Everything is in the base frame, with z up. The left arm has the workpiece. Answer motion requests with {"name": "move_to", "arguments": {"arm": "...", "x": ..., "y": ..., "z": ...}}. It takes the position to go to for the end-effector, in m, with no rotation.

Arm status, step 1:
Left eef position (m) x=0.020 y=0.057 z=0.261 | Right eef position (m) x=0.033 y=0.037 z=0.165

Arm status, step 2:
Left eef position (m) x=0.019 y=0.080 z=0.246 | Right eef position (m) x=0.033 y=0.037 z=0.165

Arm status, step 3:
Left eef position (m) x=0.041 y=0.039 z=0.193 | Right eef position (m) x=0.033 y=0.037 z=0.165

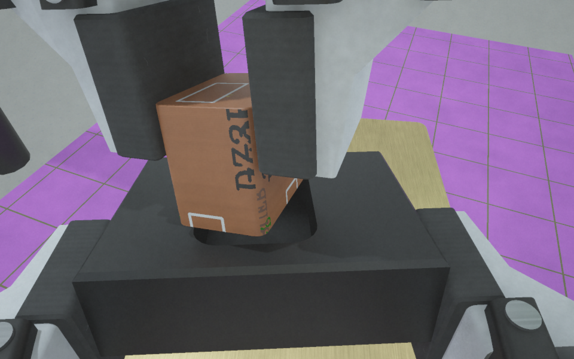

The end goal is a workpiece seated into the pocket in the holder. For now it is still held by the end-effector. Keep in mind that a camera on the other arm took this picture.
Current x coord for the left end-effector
0.041
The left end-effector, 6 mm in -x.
{"name": "move_to", "arguments": {"arm": "left", "x": 0.035, "y": 0.039, "z": 0.193}}
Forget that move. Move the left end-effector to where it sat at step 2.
{"name": "move_to", "arguments": {"arm": "left", "x": 0.019, "y": 0.080, "z": 0.246}}
